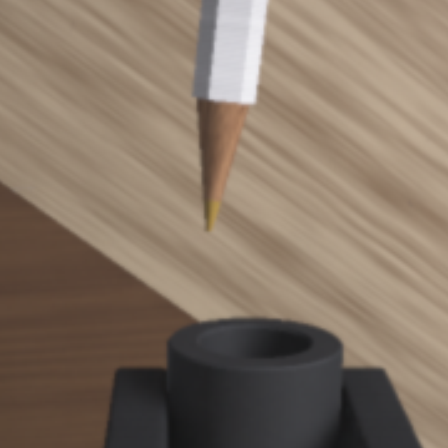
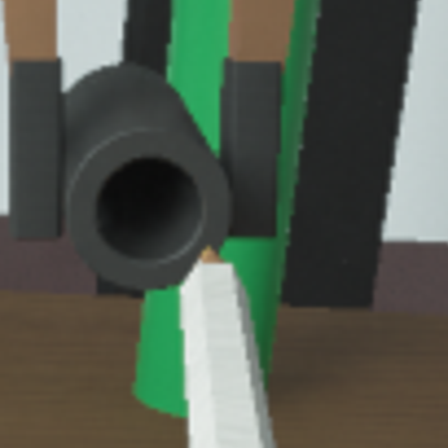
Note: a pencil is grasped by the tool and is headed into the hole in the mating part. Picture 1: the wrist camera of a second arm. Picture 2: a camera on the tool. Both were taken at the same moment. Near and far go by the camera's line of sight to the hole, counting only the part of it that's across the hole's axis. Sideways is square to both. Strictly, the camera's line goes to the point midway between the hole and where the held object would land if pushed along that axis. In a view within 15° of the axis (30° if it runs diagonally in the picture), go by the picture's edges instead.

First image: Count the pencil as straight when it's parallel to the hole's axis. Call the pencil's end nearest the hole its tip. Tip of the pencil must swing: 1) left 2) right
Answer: 2
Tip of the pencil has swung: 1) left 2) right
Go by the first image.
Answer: 1
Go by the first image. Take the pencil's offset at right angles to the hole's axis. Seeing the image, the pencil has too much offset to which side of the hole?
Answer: The left
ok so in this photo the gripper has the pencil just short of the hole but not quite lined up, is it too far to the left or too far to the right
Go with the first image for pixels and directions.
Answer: too far to the left
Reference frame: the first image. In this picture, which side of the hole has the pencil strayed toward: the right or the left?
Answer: It has strayed toward the left.
